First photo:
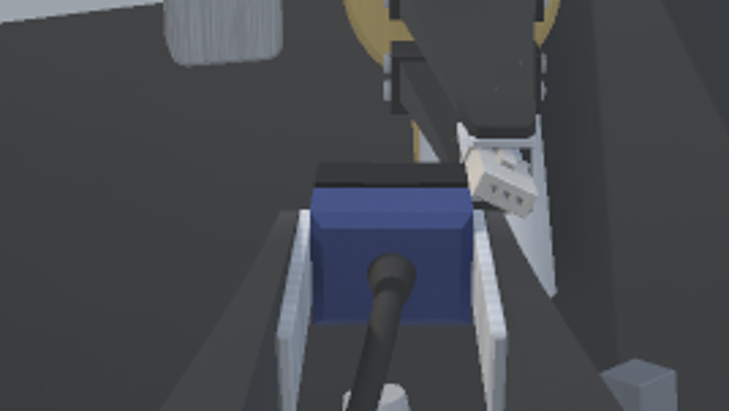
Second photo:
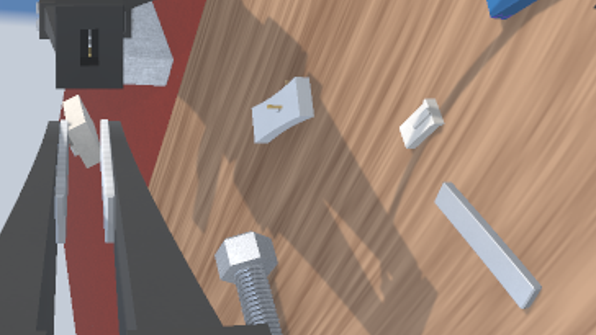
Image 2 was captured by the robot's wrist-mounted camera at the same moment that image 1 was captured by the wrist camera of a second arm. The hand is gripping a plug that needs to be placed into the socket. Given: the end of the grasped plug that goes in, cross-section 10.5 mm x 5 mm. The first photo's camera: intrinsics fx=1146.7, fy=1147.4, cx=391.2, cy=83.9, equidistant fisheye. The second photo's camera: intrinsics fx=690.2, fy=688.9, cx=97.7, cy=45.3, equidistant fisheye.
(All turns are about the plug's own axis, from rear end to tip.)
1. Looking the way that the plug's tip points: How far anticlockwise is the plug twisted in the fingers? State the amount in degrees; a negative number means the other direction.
26
